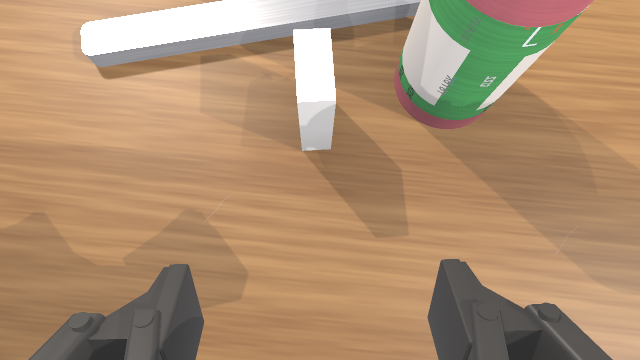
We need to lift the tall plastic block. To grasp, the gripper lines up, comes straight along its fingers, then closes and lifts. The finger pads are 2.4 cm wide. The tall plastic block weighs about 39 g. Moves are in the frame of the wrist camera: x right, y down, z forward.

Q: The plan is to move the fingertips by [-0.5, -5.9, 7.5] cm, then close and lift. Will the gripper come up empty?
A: No.
